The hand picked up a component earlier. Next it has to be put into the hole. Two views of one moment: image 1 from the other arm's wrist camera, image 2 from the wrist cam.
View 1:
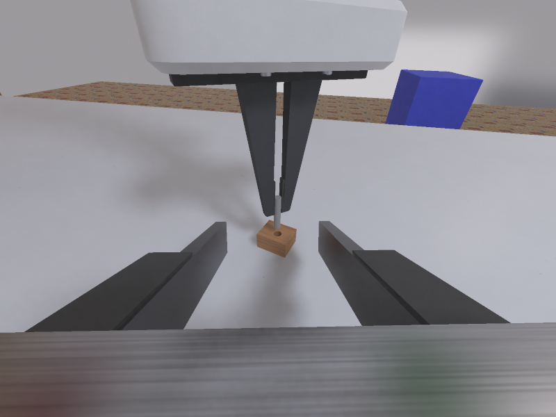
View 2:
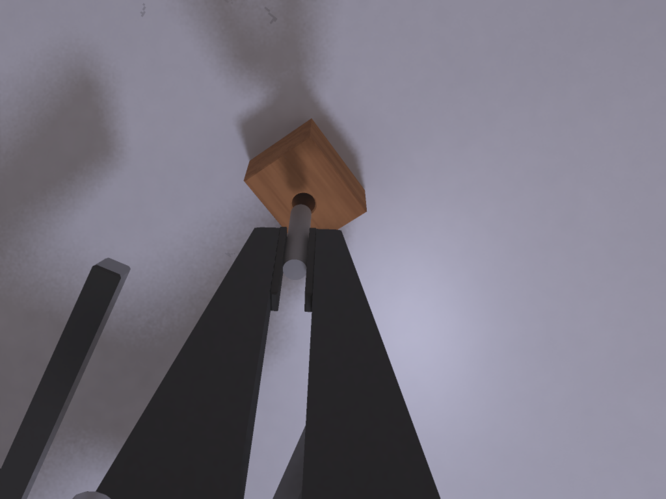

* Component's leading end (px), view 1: [276, 226]
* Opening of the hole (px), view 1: [277, 233]
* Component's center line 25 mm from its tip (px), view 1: [277, 201]
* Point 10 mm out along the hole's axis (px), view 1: [277, 224]
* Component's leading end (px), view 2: [301, 213]
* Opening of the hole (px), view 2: [303, 204]
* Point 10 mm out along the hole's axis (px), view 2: [301, 220]
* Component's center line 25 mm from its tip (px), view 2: [295, 261]
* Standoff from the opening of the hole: 7.2 mm
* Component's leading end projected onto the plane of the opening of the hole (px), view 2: [302, 202]
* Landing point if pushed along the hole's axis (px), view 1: [276, 233]
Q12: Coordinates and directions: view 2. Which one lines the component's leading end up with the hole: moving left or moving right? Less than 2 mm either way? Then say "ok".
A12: ok
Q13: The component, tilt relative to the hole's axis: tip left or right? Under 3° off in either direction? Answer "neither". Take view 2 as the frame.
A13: neither
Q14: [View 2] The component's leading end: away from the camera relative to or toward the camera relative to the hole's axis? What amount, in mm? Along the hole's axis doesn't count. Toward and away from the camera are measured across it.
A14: Toward, 0.6 mm
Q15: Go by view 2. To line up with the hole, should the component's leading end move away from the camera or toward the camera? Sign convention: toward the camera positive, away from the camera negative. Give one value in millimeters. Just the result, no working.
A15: -0.6
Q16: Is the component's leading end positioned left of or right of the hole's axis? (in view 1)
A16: Left
